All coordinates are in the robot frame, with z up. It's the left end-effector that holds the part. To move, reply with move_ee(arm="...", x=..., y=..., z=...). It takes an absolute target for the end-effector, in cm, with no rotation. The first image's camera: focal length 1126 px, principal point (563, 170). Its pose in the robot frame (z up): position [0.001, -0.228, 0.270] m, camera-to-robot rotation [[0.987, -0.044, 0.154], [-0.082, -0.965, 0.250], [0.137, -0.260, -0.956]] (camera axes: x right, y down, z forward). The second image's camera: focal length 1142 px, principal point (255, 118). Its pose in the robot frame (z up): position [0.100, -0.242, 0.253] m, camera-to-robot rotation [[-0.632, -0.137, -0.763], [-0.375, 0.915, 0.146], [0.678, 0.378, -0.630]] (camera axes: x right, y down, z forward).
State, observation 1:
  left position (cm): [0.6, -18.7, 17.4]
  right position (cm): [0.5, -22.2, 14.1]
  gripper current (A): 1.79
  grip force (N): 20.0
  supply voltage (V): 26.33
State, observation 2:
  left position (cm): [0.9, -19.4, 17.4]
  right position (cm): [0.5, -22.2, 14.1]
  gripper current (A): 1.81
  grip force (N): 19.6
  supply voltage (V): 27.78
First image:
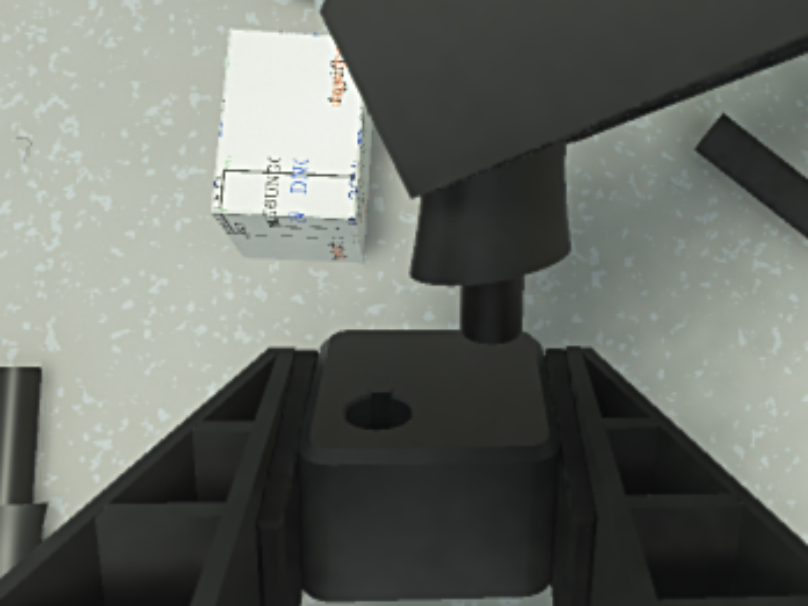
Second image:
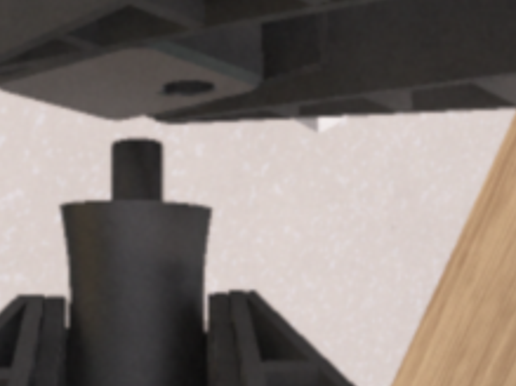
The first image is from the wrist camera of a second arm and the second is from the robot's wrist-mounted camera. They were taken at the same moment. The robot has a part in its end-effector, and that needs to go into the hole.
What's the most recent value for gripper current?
1.81 A
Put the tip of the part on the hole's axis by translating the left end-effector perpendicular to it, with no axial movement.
move_ee(arm="left", x=-0.1, y=-19.3, z=17.3)
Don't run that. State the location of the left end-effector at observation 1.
[0.6, -18.7, 17.4]
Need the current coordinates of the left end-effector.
[0.9, -19.4, 17.4]
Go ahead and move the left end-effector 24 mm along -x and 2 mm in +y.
move_ee(arm="left", x=-1.5, y=-19.2, z=17.4)
